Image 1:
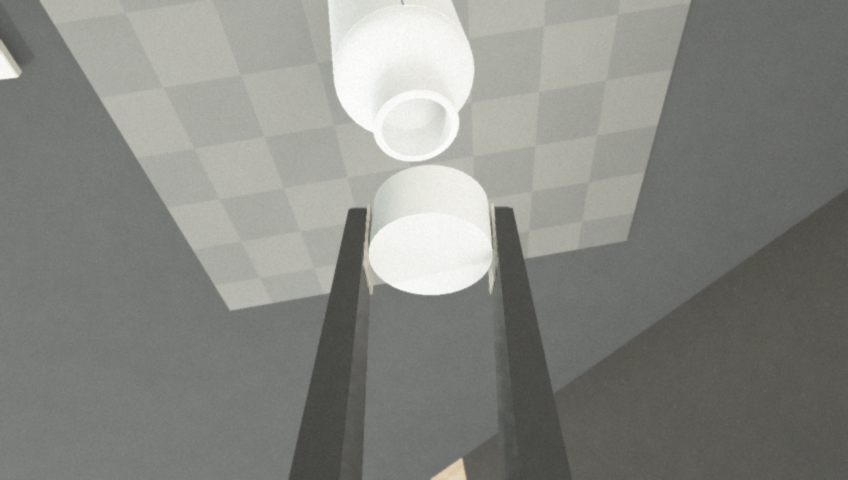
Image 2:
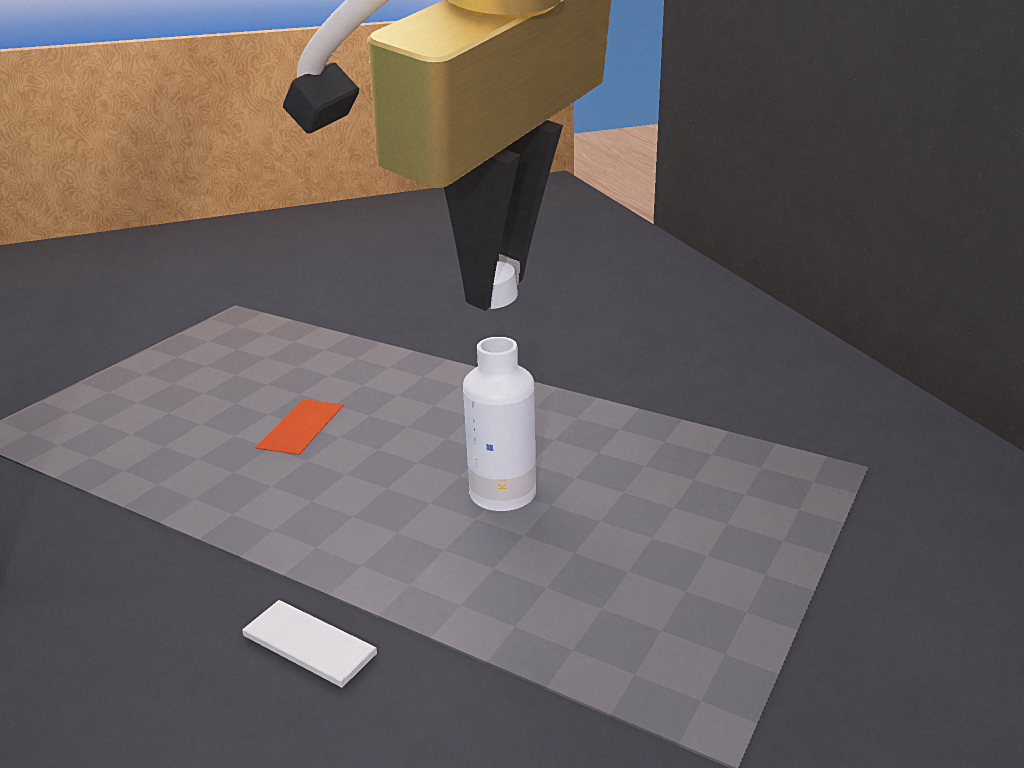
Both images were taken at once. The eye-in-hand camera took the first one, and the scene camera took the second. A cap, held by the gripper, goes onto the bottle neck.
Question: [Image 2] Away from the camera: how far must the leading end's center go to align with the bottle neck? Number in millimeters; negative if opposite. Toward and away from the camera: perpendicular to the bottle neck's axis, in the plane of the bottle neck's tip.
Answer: 1.0
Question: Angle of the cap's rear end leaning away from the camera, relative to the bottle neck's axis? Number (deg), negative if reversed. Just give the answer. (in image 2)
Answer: -7
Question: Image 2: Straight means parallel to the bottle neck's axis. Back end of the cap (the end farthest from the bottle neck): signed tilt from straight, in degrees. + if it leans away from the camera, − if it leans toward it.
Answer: -7°
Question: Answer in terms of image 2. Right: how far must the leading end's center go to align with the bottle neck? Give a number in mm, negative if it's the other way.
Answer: 0.5
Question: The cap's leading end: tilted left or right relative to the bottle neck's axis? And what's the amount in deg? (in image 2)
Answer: right, 6 degrees
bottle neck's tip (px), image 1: [416, 128]
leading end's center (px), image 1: [430, 208]
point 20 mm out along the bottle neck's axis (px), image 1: [427, 174]
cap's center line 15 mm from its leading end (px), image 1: [430, 254]
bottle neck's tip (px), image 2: [497, 345]
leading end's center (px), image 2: [494, 296]
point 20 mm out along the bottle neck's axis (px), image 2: [495, 315]
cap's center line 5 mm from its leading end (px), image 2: [493, 289]
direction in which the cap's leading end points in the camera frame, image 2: [0.12, 0.80, 0.58]
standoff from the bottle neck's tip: 32.6 mm
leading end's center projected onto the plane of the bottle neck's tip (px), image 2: [496, 345]
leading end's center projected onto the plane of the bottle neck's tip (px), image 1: [413, 129]
